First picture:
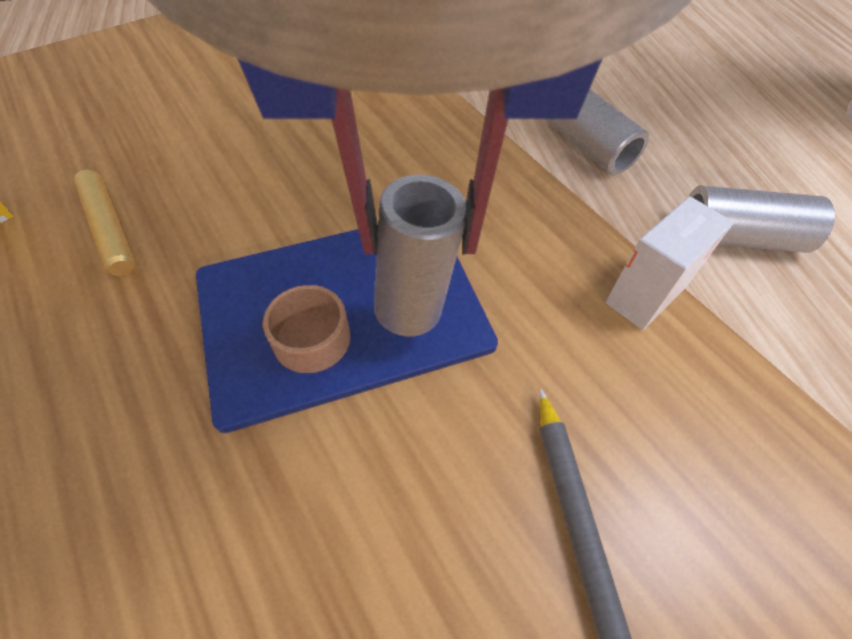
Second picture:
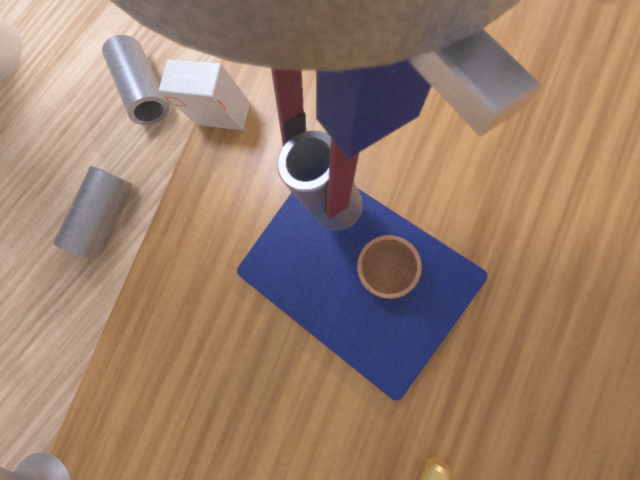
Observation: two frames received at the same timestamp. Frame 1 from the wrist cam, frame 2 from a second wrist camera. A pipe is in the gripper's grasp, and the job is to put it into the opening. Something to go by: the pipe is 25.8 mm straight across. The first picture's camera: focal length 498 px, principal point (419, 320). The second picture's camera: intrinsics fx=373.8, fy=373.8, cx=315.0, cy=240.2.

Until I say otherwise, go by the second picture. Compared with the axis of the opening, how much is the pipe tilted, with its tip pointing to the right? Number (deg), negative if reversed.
3
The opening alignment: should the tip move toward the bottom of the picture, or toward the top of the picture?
down
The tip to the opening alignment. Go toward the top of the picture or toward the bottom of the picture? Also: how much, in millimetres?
down, 30.9 mm
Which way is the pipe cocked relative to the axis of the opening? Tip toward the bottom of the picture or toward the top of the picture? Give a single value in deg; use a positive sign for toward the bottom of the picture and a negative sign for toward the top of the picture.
6
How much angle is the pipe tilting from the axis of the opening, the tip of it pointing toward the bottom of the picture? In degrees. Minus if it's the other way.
6
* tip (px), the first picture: (407, 306)
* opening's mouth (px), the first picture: (304, 317)
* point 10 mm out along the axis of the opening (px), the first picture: (298, 302)
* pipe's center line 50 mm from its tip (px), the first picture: (422, 212)
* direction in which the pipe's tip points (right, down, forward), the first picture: [-0.11, 0.53, 0.84]
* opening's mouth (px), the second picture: (388, 266)
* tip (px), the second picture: (337, 206)
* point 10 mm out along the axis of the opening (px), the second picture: (388, 264)
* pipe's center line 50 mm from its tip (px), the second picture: (310, 163)
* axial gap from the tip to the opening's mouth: 3.1 mm
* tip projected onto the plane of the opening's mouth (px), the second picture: (338, 208)
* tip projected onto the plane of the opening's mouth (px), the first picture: (408, 311)
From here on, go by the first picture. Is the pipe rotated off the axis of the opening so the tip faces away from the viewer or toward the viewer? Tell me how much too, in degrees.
away, 2 degrees
